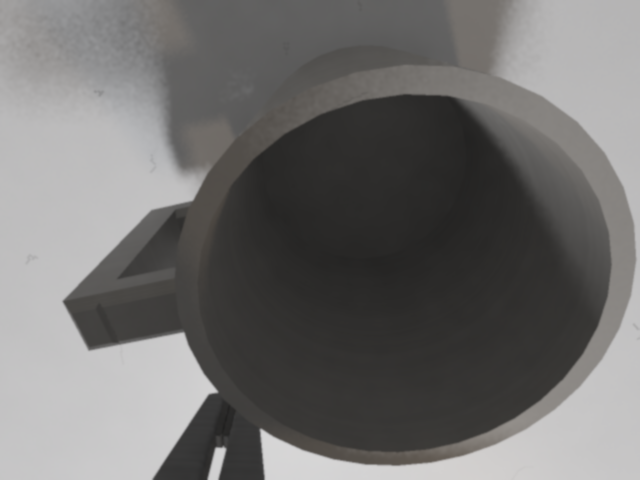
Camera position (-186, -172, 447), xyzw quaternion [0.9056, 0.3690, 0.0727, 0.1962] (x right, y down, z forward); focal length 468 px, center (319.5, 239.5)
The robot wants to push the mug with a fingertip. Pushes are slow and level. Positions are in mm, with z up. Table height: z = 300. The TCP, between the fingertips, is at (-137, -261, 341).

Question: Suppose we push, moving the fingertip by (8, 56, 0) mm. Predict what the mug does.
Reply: It slides, and turns counterclockwise by about 30° (seen from above).

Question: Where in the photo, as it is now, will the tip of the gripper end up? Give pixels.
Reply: (394, 295)

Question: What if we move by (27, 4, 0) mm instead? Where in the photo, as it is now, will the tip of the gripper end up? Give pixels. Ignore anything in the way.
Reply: (309, 438)

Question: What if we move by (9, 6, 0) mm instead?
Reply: (271, 403)

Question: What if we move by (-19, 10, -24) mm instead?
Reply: (221, 296)

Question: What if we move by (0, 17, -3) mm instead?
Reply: (273, 358)
